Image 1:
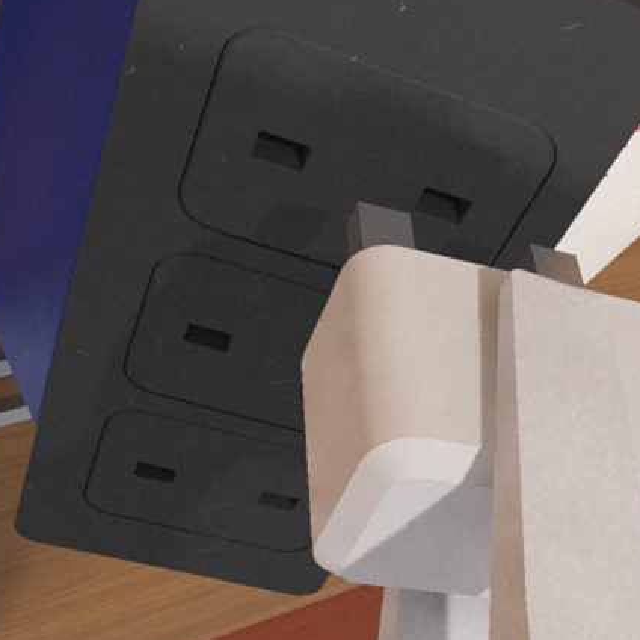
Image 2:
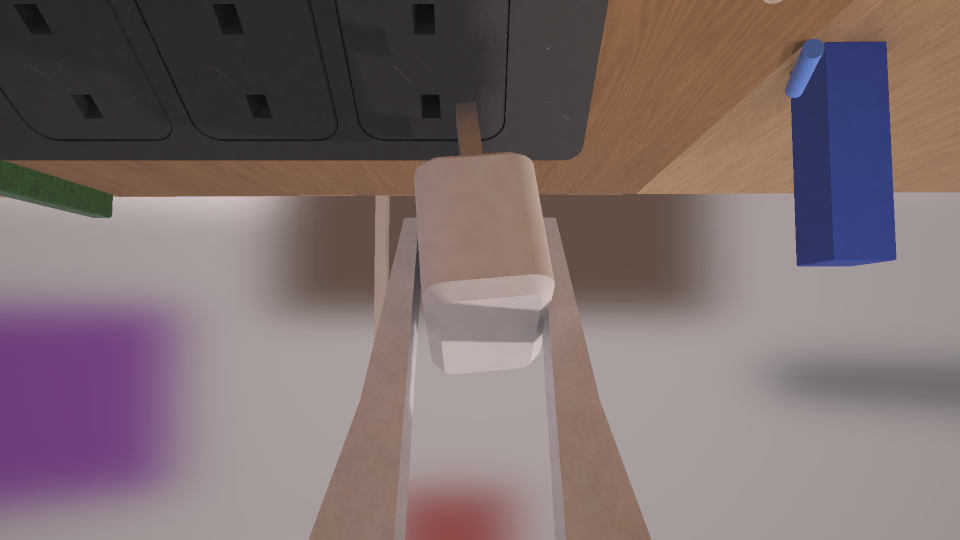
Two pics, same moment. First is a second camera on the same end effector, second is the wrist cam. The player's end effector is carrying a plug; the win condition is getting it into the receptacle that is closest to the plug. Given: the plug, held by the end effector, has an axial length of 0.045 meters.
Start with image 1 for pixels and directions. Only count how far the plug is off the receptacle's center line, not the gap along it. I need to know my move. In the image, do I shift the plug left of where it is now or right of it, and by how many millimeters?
Left of it, 12.8 mm
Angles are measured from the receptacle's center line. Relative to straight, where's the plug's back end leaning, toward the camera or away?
It's leaning toward the camera.
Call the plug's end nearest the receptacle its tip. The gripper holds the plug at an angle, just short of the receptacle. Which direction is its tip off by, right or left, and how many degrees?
Left, 8 degrees
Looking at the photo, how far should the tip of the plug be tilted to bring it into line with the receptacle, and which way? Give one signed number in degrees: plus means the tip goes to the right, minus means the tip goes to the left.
8°
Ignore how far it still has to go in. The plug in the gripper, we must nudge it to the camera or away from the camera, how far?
Away from the camera, 4.6 mm.
